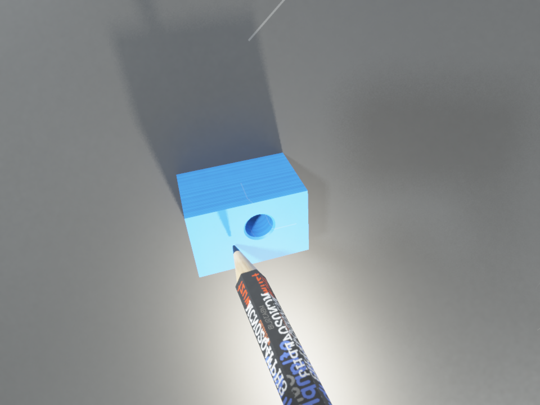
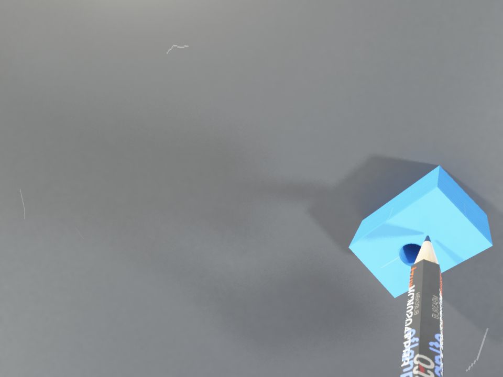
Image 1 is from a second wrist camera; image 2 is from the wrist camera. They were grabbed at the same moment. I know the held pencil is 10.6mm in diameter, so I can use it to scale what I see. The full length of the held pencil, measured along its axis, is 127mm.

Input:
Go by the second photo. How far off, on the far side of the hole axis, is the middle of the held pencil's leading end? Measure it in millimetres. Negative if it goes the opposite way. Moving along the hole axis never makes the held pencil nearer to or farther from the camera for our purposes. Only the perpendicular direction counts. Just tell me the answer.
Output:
-11.3
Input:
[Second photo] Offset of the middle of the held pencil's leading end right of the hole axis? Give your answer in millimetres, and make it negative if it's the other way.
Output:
4.3
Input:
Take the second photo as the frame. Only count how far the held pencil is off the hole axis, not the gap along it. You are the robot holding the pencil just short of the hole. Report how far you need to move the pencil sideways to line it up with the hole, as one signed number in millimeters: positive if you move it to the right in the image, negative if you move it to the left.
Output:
-4.3 mm
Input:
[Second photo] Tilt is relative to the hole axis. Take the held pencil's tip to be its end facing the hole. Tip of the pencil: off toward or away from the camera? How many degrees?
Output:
Toward, 7.3°
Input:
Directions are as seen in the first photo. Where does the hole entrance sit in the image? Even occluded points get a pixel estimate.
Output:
[259, 227]
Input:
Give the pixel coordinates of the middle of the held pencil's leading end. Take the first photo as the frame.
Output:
[233, 246]
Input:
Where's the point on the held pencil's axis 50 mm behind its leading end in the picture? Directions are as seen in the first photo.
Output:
[278, 342]
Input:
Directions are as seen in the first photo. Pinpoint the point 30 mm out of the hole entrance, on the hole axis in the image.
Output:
[283, 283]
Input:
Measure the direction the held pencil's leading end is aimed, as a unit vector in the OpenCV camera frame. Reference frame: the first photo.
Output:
[-0.32, -0.44, 0.84]
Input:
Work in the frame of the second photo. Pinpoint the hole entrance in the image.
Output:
[412, 256]
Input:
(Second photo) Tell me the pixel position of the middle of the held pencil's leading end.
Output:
[427, 236]
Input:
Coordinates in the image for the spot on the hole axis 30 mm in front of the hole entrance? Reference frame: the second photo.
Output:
[405, 296]
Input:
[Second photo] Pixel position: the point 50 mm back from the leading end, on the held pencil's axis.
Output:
[424, 329]
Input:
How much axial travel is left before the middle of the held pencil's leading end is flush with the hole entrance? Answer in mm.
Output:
2.1 mm
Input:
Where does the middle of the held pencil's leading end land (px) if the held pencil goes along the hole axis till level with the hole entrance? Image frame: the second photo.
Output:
[428, 234]
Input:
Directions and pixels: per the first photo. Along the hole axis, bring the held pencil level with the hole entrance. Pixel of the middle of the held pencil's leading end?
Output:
[232, 242]
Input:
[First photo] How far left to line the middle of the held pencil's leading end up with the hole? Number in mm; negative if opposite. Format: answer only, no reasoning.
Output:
-11.7
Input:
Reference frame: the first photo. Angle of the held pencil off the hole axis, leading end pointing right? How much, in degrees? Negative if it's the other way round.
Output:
-4.5
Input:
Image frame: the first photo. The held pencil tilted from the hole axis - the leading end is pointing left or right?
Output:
Left
